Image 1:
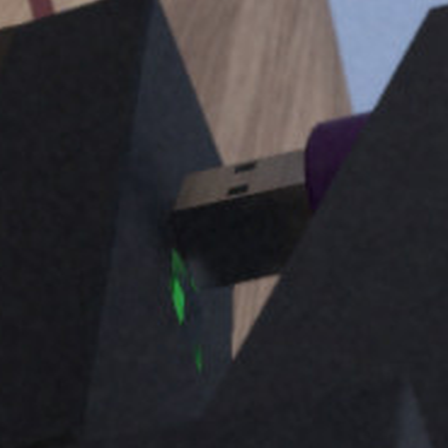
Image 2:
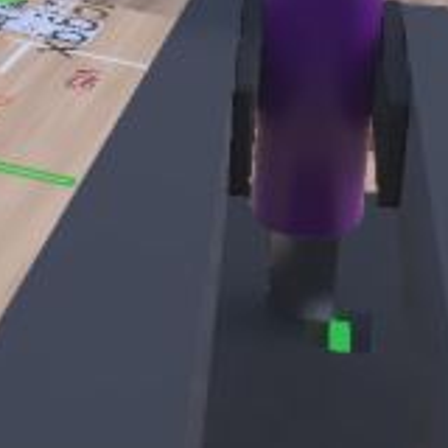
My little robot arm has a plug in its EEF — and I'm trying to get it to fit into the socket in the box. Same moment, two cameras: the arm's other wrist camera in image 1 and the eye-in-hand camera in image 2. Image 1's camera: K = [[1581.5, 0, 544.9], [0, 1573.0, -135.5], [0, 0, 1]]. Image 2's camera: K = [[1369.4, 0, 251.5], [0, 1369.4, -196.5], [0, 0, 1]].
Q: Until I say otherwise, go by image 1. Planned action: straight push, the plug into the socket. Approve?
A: Not yet. Tilt the plug's back end 5.3° up in the image and 8.5° farther from the camera, pivoting on its leading end. Shift the plug 5.9 mm down in the image and 0.6 mm closer to the camera. Then slide it straight in.
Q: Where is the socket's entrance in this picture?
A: (187, 304)
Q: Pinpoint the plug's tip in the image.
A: (190, 229)
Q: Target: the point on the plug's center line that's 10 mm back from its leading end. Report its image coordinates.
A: (304, 204)
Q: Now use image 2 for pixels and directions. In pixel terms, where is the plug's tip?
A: (299, 296)
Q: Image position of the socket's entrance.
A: (340, 330)
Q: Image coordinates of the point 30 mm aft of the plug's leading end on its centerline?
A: (317, 67)
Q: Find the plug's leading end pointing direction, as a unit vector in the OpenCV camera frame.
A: [-0.05, 0.94, 0.34]
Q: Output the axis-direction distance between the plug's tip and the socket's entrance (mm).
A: 1.8 mm
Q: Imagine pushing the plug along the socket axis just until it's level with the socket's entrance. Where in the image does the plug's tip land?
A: (298, 310)
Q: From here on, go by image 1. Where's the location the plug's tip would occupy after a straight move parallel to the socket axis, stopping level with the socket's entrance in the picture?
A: (170, 235)
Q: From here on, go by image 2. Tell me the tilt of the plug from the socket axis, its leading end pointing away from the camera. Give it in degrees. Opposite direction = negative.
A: +10.0
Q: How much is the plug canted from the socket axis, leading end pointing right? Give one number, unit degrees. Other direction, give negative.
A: -0.8
